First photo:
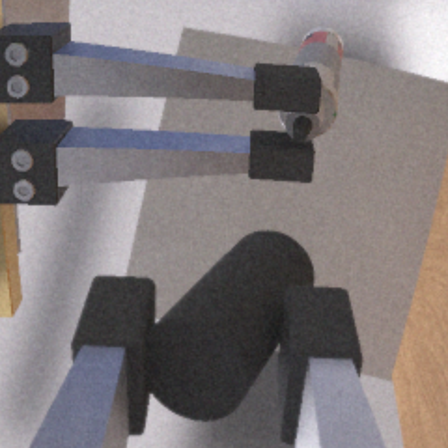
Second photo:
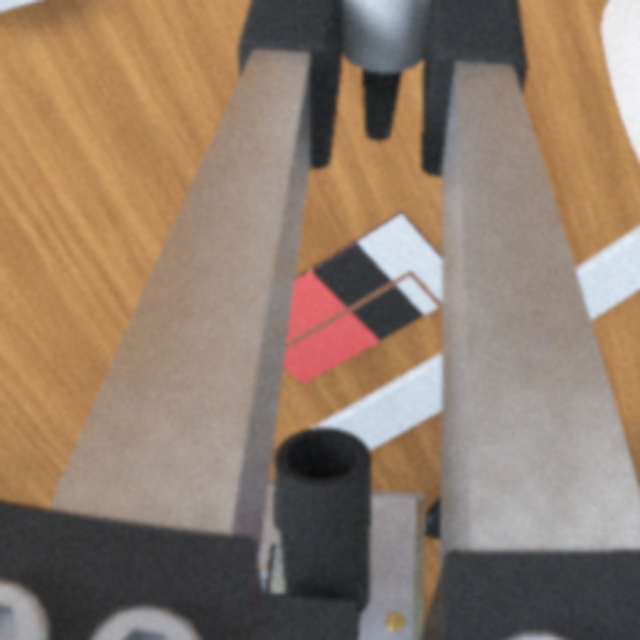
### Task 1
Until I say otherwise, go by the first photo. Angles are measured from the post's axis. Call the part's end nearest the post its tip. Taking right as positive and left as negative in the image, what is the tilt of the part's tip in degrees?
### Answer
12°
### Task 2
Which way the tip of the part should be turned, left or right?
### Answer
It should be turned to the left.
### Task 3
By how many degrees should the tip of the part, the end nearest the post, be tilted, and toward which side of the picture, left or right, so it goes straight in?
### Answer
12° to the left
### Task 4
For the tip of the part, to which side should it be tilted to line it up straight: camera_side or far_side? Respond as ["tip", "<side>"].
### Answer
["tip", "camera_side"]
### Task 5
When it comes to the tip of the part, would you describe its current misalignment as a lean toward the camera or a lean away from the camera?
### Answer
Away
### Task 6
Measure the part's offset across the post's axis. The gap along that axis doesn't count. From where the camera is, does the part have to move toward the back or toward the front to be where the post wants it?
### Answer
front
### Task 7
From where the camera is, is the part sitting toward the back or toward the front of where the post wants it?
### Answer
back
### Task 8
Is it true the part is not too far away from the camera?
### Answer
No
